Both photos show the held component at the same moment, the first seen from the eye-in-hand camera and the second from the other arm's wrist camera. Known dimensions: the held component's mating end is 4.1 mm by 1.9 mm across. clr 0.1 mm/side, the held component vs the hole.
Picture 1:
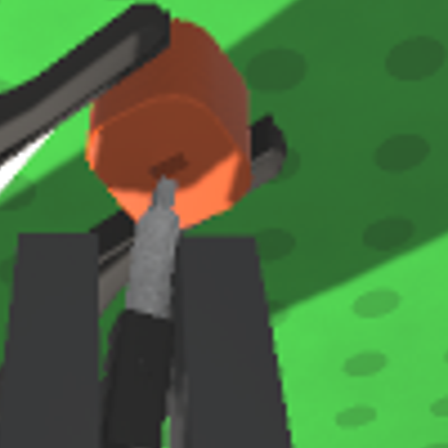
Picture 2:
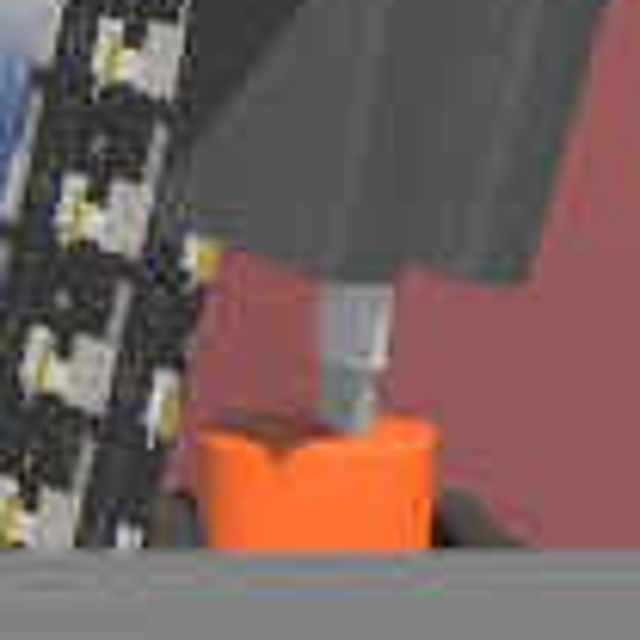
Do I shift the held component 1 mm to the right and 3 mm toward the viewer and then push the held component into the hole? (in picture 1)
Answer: No. Swing the held component's rear end 4.5° to the right and 8.1° toward the viewer, pivoting on its tip. Twist it 39.3° clockwise, as seen from its rear end. Then make that move, and slide it straight in.

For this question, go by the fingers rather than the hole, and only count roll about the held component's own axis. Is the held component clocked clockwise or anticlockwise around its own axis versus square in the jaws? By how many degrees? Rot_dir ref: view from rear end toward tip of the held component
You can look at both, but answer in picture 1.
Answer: Hard to tell from this view: probably between 35.0° clockwise and 3.0° clockwise. A closer look or another angle would help.
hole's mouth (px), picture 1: [168, 167]
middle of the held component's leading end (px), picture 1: [163, 189]
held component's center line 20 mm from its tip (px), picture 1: [143, 331]
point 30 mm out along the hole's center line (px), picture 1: [162, 363]
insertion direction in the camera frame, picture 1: [0.07, -0.71, 0.70]
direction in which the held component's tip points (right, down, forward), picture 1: [0.15, -0.80, 0.58]
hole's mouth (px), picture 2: [316, 427]
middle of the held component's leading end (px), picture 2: [343, 426]
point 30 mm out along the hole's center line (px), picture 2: [322, 35]
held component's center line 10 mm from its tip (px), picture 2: [355, 300]
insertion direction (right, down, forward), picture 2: [0.00, 0.99, 0.12]
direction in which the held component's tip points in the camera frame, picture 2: [-0.05, 0.96, 0.27]
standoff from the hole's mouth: 0 mm
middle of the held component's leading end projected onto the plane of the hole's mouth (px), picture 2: [343, 432]
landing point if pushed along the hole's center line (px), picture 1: [163, 187]

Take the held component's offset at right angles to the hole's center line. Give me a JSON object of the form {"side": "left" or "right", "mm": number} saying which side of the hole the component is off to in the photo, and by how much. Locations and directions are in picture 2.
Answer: {"side": "right", "mm": 2}
